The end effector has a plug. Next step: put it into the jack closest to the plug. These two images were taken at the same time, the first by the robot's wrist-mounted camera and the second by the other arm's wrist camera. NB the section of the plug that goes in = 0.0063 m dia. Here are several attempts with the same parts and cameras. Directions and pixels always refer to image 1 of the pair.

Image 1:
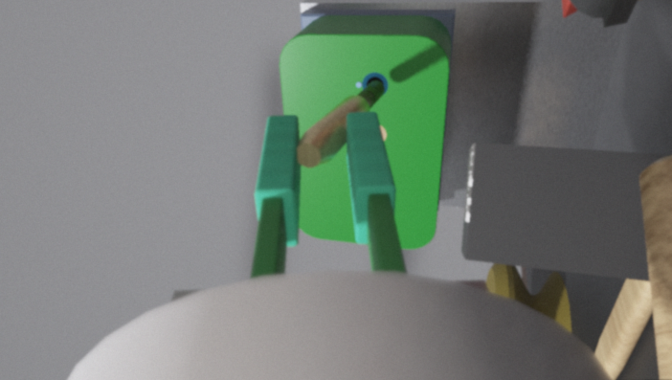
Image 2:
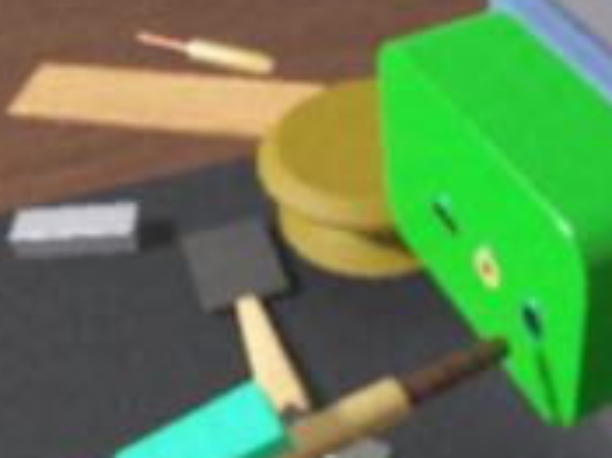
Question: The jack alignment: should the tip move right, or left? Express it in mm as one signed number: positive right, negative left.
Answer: -1.2
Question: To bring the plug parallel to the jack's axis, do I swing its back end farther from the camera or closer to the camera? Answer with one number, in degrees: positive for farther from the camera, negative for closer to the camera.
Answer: 5
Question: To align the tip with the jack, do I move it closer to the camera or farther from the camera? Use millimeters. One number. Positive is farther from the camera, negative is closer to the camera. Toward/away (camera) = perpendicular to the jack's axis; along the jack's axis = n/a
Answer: 2.0
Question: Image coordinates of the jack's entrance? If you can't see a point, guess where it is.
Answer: (375, 85)

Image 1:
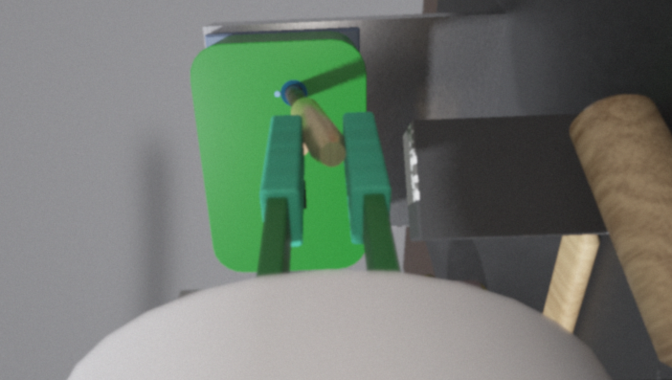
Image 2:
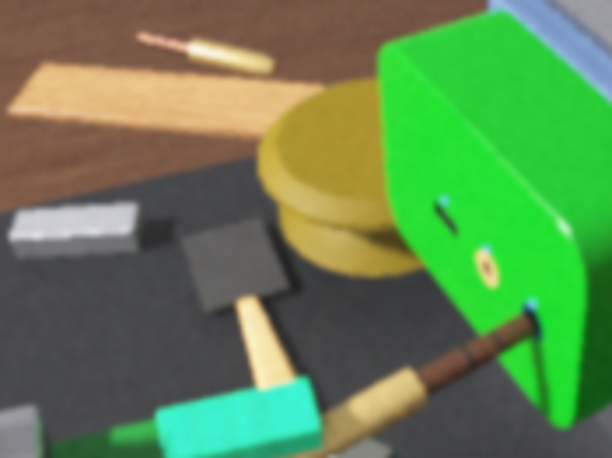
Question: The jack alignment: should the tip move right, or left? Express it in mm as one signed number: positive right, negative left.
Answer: 0.1
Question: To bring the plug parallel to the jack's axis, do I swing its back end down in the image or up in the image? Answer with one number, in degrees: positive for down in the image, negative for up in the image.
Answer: 0
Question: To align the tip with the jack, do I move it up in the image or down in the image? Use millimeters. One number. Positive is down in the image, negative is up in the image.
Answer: 0.0
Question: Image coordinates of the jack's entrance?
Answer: (294, 93)
